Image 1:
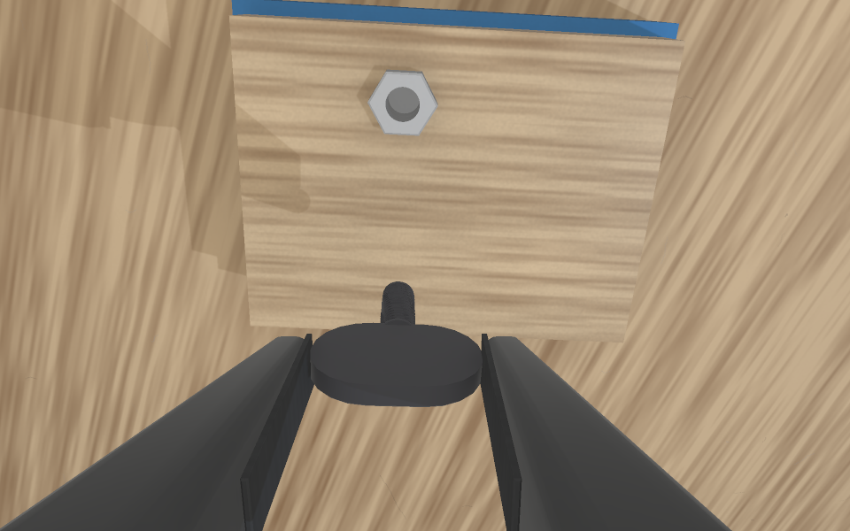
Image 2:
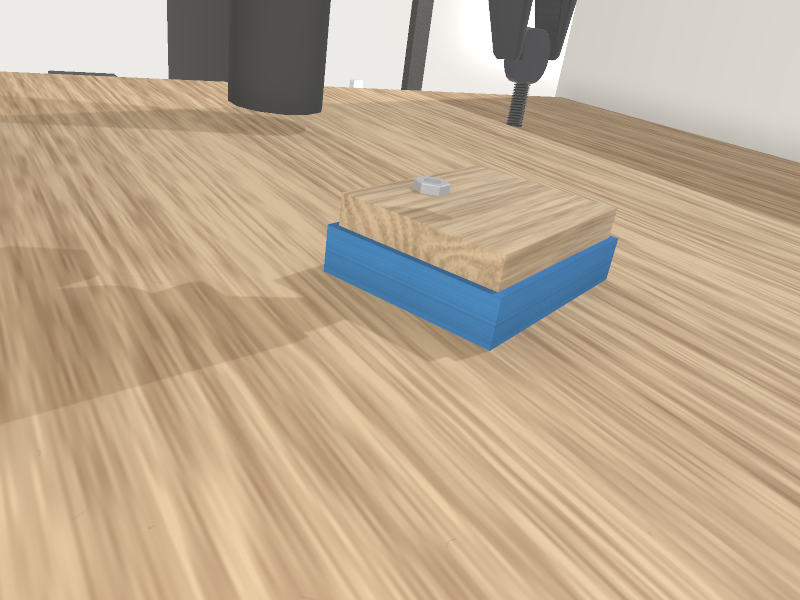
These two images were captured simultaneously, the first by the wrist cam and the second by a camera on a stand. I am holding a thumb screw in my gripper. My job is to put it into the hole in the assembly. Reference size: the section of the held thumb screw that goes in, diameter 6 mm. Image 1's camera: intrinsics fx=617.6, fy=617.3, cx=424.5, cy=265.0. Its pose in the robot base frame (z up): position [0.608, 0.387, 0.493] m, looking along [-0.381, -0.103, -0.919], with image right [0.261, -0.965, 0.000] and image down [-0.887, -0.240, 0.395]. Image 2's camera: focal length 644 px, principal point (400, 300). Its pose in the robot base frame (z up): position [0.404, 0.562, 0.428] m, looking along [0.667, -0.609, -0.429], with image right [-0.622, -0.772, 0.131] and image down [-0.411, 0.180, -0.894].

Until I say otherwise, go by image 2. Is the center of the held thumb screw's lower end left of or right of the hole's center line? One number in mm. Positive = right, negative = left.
27
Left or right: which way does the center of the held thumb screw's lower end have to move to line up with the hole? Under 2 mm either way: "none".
Left
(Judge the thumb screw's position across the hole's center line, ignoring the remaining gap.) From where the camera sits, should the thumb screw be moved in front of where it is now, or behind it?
behind
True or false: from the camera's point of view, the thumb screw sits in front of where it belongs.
True
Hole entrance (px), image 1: (402, 104)
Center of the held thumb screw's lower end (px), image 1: (398, 295)
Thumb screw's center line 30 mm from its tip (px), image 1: (396, 386)
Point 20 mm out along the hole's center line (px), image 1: (398, 122)
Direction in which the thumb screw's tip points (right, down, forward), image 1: [-0.03, -0.38, 0.92]
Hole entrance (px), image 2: (432, 180)
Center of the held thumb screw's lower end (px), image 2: (514, 125)
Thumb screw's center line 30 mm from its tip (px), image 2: (532, 35)
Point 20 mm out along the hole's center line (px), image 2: (440, 130)
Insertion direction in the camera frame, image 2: [-0.13, 0.89, 0.43]
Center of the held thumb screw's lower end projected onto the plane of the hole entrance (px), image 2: (498, 201)
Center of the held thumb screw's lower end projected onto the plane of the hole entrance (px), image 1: (403, 240)
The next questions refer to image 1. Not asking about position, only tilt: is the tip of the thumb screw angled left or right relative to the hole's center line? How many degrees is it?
Left, 2 degrees
